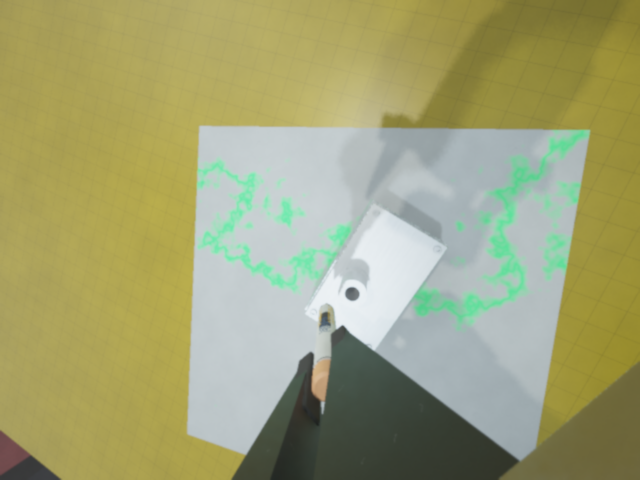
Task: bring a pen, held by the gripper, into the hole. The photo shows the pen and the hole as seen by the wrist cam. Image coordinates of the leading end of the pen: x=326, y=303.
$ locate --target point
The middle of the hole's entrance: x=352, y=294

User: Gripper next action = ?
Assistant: Swing the pen's back end 6° left and 10° away from the camera, pivoting on its leading end. Shift the pen 15.0 mm right and 11.4 mm toward the camera. Then slide it straight in.
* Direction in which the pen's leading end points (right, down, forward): [0.01, 0.01, 1.00]
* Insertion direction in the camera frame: [0.16, -0.13, 0.98]
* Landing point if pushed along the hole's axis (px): x=326, y=303
